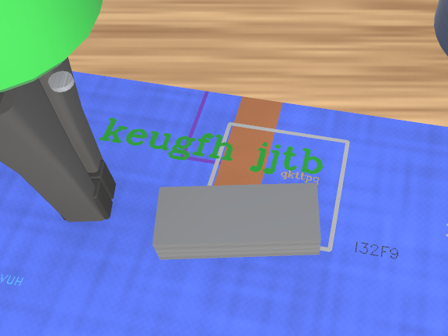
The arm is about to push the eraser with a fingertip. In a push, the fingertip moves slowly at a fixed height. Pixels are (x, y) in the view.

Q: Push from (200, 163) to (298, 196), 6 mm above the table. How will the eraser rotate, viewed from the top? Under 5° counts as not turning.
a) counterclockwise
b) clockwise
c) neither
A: b
